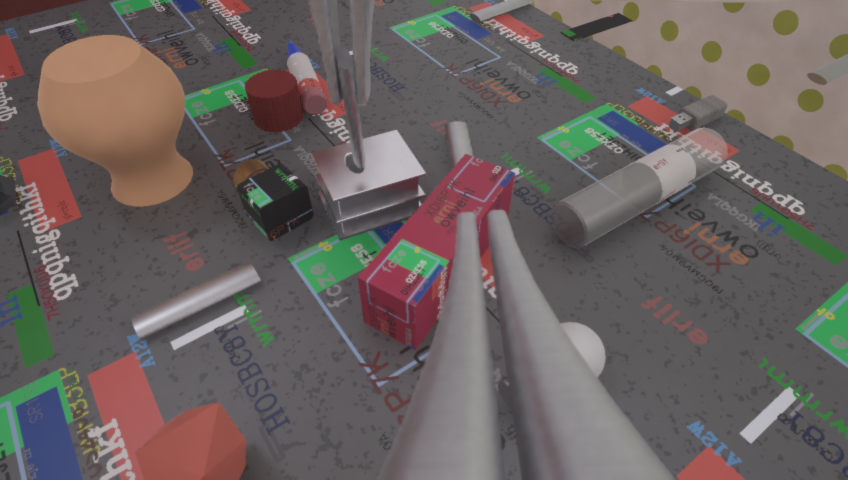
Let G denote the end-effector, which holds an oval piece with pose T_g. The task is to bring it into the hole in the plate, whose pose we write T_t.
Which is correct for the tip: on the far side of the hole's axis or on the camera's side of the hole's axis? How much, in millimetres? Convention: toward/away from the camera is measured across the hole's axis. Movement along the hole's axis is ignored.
Camera's side, 10.9 mm
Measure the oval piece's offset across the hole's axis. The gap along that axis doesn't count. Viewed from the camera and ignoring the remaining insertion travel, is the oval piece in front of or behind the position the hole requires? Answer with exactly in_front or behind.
in_front
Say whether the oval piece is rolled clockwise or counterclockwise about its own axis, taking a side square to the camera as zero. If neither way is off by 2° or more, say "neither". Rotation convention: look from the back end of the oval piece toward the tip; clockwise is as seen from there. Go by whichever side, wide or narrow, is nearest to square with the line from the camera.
Counterclockwise
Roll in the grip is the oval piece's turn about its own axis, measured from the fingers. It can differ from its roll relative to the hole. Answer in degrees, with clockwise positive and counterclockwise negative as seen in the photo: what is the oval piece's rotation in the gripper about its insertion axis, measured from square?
-21°
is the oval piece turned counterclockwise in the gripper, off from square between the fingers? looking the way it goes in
yes
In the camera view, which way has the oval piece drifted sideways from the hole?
To the right
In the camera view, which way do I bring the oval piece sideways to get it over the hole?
To the left
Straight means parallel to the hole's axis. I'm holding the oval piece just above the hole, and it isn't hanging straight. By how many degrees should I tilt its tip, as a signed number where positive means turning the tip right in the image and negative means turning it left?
-2°
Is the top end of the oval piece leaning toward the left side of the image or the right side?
Left side
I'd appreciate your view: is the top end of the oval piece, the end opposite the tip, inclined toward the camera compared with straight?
Yes
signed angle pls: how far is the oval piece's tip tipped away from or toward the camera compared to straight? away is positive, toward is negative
+6°
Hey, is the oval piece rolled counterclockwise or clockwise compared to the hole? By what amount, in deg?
Clockwise, 9°
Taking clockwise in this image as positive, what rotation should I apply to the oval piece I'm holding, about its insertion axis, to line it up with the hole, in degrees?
-9°
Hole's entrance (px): (354, 162)
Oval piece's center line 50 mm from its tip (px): (346, 77)
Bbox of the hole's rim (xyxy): [345, 153, 363, 172]
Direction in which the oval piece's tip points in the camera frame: [0.01, 0.57, 0.82]
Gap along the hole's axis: 12.1 mm
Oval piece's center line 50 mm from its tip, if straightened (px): (349, 69)
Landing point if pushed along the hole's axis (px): (360, 175)
